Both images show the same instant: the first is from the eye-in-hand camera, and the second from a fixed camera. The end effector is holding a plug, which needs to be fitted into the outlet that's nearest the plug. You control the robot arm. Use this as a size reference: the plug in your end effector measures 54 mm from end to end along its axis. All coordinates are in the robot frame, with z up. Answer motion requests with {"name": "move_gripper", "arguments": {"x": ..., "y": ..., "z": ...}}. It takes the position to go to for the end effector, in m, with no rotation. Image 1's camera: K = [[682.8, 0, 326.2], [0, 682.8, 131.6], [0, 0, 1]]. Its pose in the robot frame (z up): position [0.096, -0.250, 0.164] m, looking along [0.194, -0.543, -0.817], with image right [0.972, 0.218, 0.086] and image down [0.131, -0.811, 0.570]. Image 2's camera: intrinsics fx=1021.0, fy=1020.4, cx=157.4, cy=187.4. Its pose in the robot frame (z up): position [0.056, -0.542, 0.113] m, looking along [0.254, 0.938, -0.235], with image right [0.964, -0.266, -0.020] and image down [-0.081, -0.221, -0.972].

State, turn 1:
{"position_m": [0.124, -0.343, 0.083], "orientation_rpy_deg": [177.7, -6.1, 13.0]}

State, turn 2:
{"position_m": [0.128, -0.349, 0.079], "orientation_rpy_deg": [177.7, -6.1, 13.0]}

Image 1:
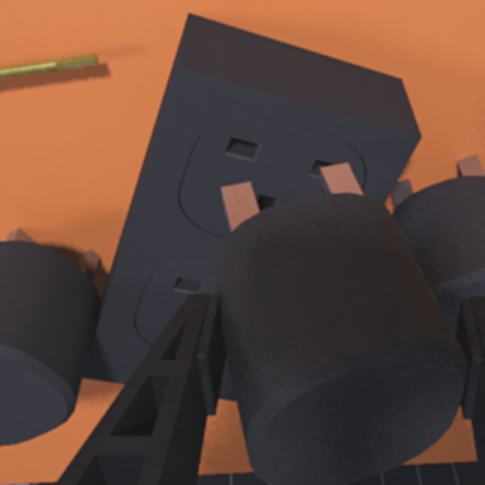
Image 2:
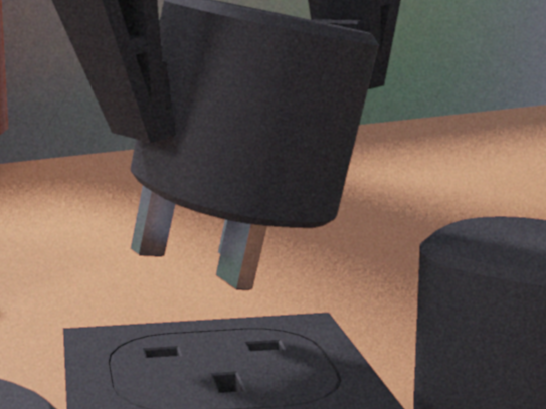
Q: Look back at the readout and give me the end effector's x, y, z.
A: [0.128, -0.349, 0.079]

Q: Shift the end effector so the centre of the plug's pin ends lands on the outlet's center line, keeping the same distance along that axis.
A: {"name": "move_gripper", "arguments": {"x": 0.127, "y": -0.357, "z": 0.079}}

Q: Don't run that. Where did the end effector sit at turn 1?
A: [0.124, -0.343, 0.083]

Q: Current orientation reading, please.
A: [177.7, -6.1, 13.0]

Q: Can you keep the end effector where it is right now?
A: {"name": "move_gripper", "arguments": {"x": 0.128, "y": -0.349, "z": 0.079}}
